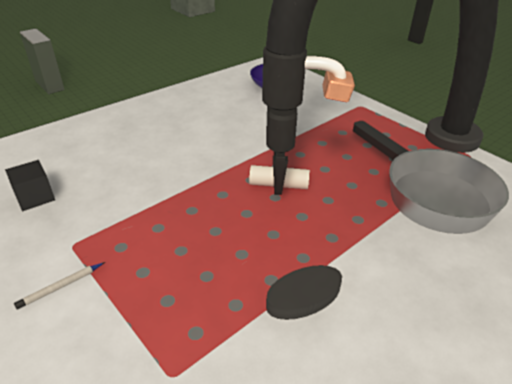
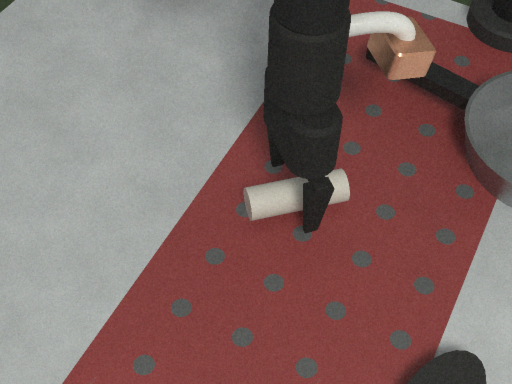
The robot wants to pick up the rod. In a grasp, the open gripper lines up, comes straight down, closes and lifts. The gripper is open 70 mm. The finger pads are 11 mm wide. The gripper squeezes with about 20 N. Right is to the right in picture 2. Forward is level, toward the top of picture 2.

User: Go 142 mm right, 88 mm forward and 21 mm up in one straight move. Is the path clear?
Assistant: No
